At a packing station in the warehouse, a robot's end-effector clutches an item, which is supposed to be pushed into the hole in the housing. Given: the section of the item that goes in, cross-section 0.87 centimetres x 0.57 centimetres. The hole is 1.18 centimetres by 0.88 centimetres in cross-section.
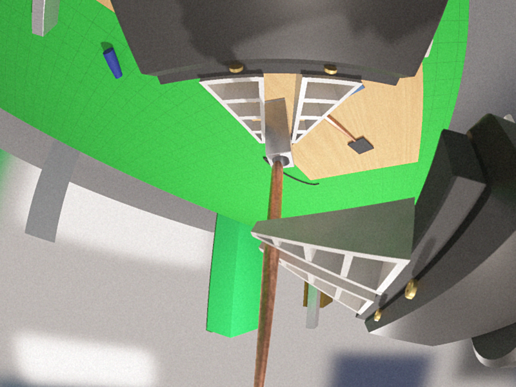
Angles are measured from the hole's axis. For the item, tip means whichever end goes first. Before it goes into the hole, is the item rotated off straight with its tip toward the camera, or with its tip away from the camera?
It's rotated with its tip away from the camera.
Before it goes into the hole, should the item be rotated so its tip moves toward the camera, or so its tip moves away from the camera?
It should be rotated so its tip moves toward the camera.
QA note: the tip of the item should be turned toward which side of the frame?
Left
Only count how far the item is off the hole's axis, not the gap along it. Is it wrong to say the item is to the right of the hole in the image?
Yes
